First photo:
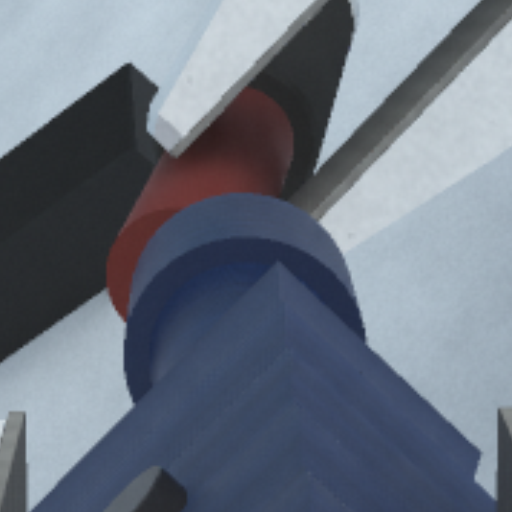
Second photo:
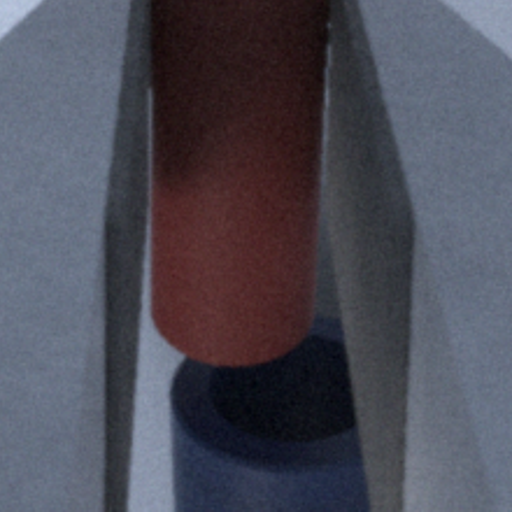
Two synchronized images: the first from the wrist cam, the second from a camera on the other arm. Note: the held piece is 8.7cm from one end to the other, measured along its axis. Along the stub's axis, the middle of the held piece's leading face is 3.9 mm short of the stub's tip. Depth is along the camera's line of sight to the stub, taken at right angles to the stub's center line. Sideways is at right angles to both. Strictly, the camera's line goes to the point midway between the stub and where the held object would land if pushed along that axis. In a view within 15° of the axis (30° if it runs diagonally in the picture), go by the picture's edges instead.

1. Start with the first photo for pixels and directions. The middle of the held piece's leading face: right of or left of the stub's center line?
Right

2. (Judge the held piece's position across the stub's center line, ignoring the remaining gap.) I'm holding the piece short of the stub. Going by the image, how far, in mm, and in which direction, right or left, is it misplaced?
5 mm, right

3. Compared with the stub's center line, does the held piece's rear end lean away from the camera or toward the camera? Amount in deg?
Toward, 6°

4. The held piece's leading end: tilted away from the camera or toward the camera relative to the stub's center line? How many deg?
Away, 6°

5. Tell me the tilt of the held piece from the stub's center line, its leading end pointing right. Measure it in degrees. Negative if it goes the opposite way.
-5
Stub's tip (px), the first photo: (177, 278)
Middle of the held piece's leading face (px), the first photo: (241, 301)
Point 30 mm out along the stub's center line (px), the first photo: (118, 413)
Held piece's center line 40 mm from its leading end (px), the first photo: (253, 463)
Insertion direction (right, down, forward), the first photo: [0.10, -0.28, 0.95]
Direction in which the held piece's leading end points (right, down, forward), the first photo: [-0.02, -0.22, 0.98]
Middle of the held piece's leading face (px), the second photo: (294, 385)
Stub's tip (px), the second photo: (232, 306)
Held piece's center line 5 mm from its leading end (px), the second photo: (295, 445)
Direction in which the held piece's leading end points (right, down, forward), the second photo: [-0.01, -0.94, -0.34]
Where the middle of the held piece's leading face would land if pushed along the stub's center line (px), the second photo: (296, 342)
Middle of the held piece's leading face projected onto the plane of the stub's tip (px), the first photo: (246, 286)
